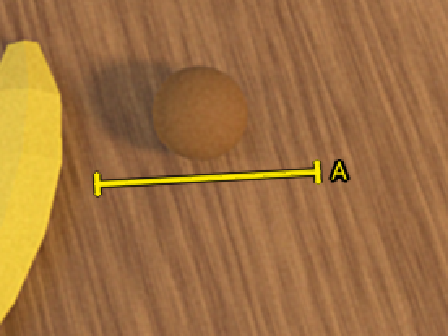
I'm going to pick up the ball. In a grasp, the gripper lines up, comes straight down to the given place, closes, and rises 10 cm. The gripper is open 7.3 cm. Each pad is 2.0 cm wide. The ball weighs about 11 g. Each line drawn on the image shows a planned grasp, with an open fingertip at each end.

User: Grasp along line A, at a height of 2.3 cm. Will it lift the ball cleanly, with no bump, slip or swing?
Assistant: No
